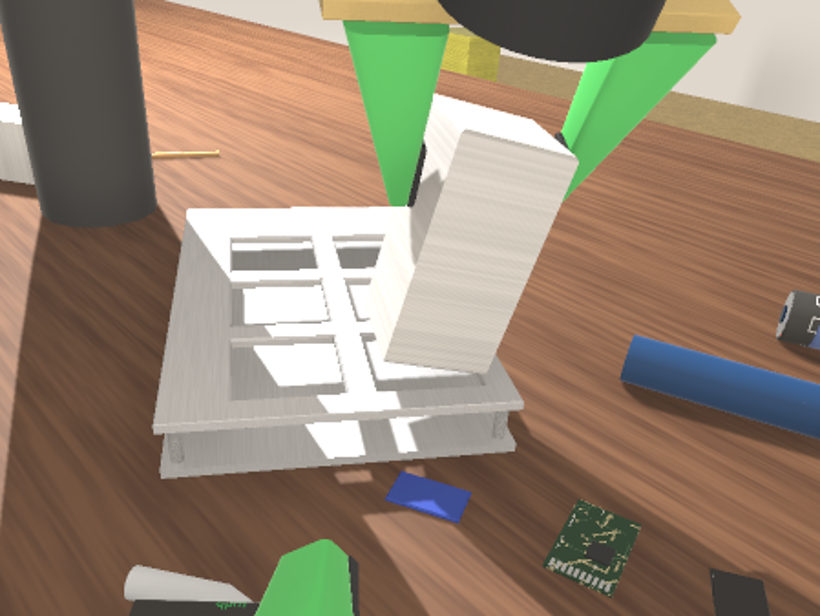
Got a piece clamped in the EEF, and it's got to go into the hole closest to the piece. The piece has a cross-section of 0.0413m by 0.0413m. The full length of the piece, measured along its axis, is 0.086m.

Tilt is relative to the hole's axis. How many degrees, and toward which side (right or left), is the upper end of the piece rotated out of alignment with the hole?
13° to the right
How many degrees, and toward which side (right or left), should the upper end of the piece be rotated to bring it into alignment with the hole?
13° to the left
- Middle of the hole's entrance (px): [421, 357]
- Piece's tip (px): [422, 339]
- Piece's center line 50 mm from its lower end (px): [465, 223]
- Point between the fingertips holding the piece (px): [475, 197]
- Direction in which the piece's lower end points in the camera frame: [-0.28, 0.81, 0.52]
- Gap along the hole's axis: 7.7 mm
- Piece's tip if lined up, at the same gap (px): [422, 341]
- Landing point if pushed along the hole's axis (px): [420, 356]
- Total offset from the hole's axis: 1.2 mm
